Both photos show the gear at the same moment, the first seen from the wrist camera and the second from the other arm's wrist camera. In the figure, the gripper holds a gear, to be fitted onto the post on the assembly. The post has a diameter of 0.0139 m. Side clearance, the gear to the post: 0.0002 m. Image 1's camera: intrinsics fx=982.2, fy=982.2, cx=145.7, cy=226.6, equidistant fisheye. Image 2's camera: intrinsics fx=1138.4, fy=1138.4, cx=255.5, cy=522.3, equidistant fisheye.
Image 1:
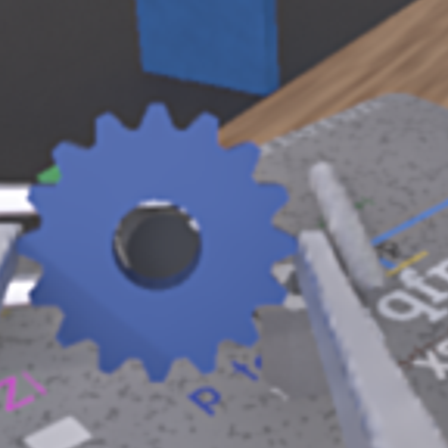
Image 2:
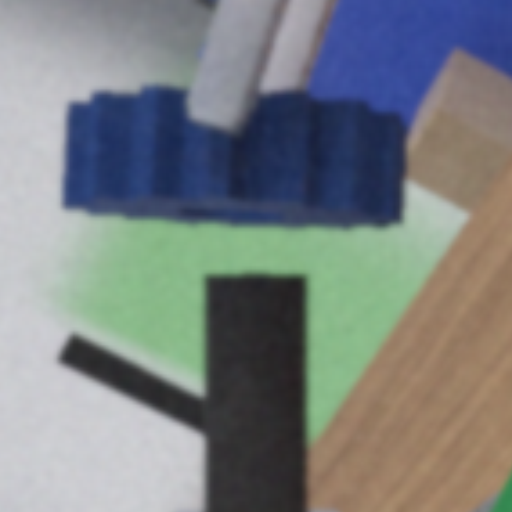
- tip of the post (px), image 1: (164, 252)
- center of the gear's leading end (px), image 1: (157, 237)
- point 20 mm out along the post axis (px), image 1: (165, 261)
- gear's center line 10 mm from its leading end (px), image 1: (157, 244)
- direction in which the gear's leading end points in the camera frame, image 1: [0.01, -0.10, 1.00]
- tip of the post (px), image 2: (256, 274)
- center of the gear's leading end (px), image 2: (231, 214)
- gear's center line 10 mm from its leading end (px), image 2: (235, 139)
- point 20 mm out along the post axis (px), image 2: (256, 125)
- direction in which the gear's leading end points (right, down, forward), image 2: [-0.05, 0.98, 0.19]
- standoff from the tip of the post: 7.9 mm
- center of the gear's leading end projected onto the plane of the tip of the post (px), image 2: (231, 274)
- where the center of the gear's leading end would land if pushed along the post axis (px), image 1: (157, 235)
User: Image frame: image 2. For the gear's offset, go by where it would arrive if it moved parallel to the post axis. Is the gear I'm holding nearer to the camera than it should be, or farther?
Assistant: It's nearer than it should be.
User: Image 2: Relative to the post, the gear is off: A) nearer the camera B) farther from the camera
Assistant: A
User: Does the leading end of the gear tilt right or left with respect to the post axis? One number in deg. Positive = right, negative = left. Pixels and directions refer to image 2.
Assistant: -3
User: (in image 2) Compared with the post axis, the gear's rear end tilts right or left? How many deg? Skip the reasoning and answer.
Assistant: right, 3°
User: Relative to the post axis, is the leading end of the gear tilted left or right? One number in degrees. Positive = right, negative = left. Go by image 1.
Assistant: 0
